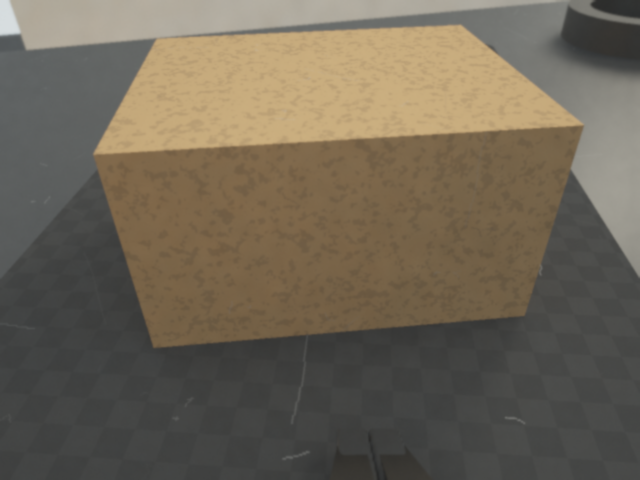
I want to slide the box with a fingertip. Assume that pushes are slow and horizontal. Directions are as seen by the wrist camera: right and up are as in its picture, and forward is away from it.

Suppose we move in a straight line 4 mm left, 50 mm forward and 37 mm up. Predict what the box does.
It slides along with almost no turn.
